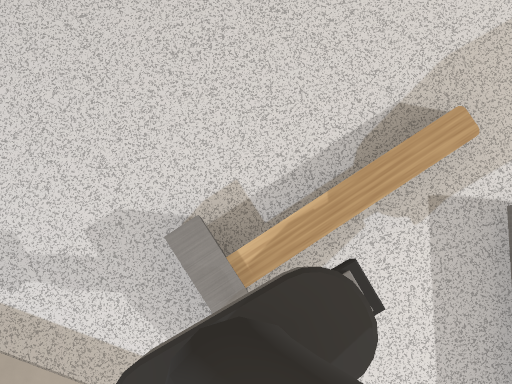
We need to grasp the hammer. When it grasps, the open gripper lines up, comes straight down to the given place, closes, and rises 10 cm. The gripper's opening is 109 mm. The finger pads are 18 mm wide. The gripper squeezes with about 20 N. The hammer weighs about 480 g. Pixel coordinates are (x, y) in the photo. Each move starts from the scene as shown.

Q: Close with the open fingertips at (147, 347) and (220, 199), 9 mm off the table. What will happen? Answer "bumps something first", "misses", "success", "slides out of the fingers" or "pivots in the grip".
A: success

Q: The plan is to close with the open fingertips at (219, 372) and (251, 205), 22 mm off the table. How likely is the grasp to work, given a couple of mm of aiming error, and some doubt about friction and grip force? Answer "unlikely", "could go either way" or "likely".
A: likely
